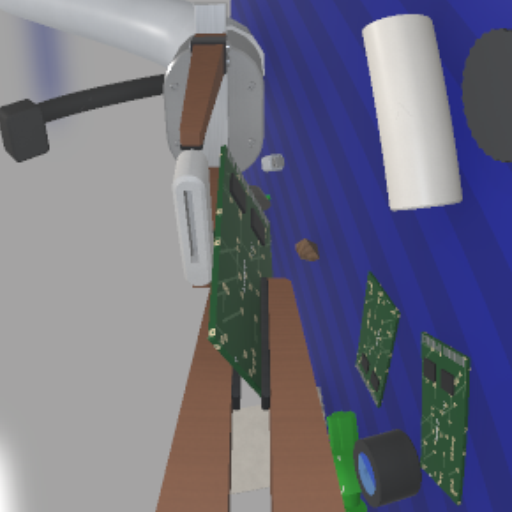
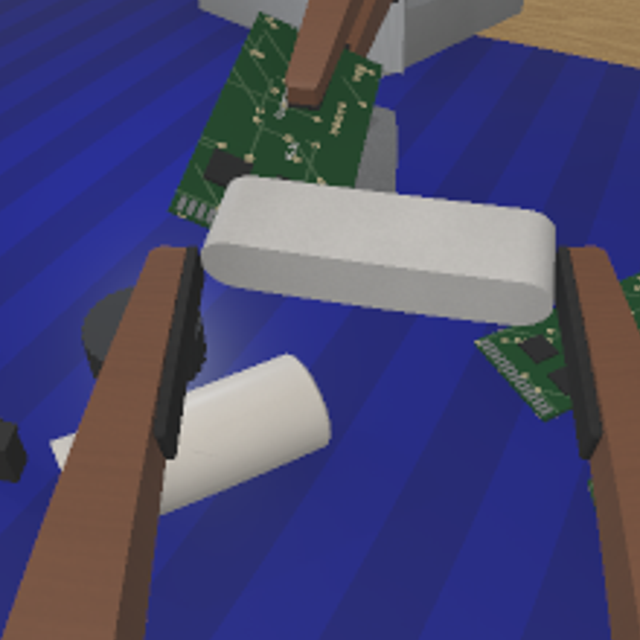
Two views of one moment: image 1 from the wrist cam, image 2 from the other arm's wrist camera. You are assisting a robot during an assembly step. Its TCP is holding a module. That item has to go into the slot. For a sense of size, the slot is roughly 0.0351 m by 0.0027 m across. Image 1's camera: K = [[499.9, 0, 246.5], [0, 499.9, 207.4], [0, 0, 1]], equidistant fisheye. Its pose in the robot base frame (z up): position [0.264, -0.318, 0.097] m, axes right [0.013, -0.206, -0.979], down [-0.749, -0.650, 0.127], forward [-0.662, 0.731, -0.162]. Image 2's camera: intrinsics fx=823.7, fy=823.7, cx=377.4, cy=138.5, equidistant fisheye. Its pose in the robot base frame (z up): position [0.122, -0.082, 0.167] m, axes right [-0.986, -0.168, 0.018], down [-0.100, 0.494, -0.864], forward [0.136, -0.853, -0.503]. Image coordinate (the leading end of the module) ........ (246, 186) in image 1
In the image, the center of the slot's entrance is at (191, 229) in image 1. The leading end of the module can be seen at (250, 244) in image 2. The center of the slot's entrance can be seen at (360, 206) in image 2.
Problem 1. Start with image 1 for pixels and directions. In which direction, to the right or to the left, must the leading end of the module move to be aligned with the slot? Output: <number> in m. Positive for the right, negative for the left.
-0.0171
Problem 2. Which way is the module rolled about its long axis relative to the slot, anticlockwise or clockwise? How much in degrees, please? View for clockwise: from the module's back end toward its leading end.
Anticlockwise, 24°
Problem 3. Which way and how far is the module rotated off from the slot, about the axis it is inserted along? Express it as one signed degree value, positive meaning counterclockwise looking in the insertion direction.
+24°
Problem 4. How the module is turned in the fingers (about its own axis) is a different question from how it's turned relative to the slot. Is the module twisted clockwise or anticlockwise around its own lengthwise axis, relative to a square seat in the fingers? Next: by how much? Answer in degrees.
Anticlockwise, 24°
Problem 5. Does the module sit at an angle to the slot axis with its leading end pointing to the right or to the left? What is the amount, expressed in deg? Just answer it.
0°
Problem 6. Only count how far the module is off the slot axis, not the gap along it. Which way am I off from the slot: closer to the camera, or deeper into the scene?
Closer to the camera.
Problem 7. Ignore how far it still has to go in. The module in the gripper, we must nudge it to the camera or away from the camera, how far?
Away from the camera, 24.4 mm.
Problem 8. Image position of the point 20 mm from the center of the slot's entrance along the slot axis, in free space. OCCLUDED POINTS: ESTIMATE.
(186, 272)
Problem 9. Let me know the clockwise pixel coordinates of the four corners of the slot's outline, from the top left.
(183, 190), (191, 190), (199, 263), (192, 263)
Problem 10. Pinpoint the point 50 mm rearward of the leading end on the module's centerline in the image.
(247, 315)
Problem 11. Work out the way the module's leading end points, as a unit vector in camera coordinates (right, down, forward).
[0.00, -0.65, 0.76]
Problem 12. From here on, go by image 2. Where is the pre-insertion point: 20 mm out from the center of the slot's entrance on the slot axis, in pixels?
(380, 127)
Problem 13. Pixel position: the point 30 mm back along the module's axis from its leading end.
(285, 140)
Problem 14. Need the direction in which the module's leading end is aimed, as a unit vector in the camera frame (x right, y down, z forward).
[-0.15, 0.66, -0.73]
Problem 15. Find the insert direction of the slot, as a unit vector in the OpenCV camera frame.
[-0.17, 0.66, -0.73]
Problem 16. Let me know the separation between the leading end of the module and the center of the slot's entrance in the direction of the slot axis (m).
0.0042 m
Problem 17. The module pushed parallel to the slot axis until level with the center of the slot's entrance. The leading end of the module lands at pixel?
(244, 261)
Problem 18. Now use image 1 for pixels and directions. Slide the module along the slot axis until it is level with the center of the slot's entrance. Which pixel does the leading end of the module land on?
(246, 178)
